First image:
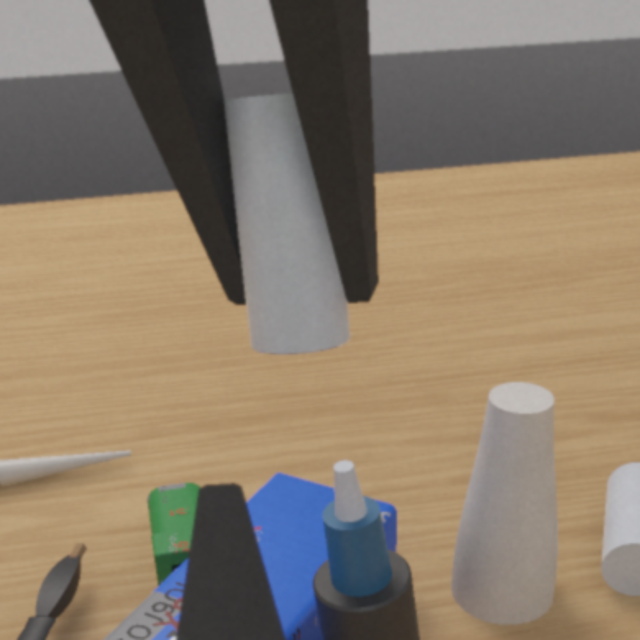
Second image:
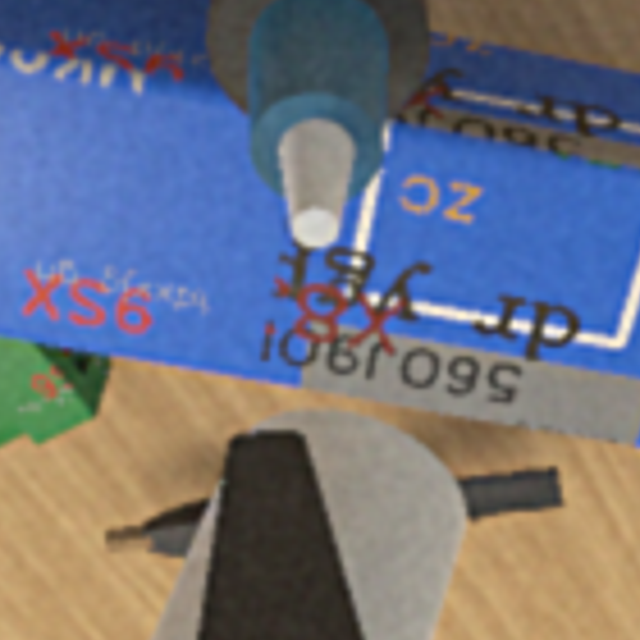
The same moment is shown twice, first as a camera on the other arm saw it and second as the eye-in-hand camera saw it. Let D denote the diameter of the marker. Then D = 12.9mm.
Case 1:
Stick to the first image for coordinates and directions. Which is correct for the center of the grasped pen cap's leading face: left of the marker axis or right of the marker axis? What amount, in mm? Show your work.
Leading end at x=300, y=343, marker at x=343, y=466
Gap along the axis ≈ 28.1 mm
Pushed straight on, it lands at x=323, y=472
Its miss has a component of 20.5 px left
Scale that way ≈ 5.18 px/mm
Offset = 20.5 / 5.18 = 4.0 mm
Final answer: left, 4.0 mm

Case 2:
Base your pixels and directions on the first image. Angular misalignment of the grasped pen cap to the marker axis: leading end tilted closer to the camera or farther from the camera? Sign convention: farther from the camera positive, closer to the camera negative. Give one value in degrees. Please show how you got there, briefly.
If it were straight, the grasped pen cap would be seen about 64° from end-on
It's seen about 78° from end-on
Its back end leans 78 - 64 = 14° farther from the camera, so its leading end points closer to the camera
Final answer: -14

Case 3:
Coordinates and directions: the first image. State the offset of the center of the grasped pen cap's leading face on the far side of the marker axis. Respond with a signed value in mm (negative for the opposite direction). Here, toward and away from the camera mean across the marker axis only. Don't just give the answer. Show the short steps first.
The first image: leading end at x=300, y=343, marker at x=343, y=466
The second image: leading end at x=347, y=496, marker at x=315, y=228
Let g be the gap along the axis, d the offset away from the first image's camera, and s the offset to the right in the first image
s ≈ -4.0 mm
In the first image it looks 22.7 mm out along the axis: 0.83 g + 0.55 d + 0.01 s = 22.7
In the second image it looks 2.7 mm across the axis (right is positive): -0.9 d - 0.43 s = 2.7
Solving: g = 28.1 mm, d = -1.1 mm
Final answer: -1.1

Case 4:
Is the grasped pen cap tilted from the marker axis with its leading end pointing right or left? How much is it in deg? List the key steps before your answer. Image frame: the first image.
Leading end at x=300, y=343
30 mm back along its center line: x=284, y=166
If it were straight, that would be at x=271, y=176
The difference has a component of 14.6 px right
At about 6.1 px/mm, that's 14.6 / 6.1 = 2.4 mm
Its back end leans asin(2.4 / 30) = 5° that way, so its leading end points left
Final answer: left, 5°
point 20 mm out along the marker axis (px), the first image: x=328, y=376
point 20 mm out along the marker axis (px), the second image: x=312, y=389
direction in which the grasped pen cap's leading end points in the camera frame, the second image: [0.22, -0.69, 0.70]
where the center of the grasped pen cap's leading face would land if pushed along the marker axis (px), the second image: x=347, y=259

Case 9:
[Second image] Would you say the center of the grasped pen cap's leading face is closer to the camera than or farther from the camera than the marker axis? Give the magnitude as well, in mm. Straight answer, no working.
farther, 3.1 mm

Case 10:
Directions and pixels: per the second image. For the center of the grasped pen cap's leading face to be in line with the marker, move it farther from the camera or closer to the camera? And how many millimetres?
closer, 3.1 mm
